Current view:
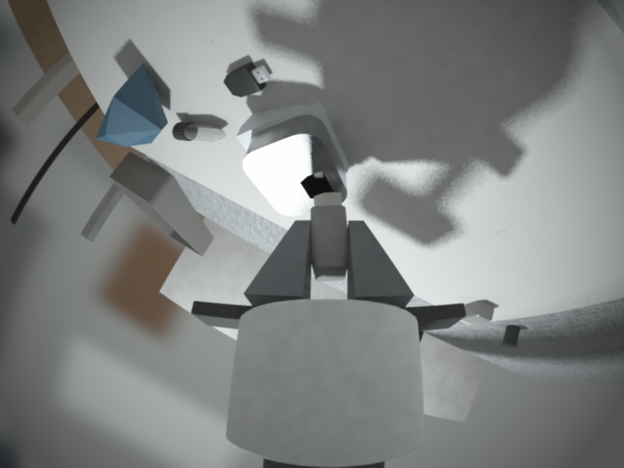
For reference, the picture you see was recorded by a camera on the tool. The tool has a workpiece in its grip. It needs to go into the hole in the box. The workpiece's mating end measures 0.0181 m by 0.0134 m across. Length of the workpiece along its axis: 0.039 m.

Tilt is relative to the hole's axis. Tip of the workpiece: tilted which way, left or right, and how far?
2° to the left
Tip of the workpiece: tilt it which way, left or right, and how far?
2° to the right
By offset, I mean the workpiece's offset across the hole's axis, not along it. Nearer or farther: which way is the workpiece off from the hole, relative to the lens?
Farther
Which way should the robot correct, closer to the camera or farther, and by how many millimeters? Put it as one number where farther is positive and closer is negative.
-8.1 mm
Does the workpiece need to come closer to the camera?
Yes.
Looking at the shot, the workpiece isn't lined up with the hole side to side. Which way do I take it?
Left
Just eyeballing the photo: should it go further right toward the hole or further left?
It should go further left.
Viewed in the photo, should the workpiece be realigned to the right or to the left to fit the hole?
Left
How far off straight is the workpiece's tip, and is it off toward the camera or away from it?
5°, toward the camera
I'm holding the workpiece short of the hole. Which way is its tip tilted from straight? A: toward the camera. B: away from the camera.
A
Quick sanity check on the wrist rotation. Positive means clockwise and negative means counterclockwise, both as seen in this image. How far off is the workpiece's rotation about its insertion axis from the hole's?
20°
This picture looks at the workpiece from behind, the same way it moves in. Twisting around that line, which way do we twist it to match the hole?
Counterclockwise.
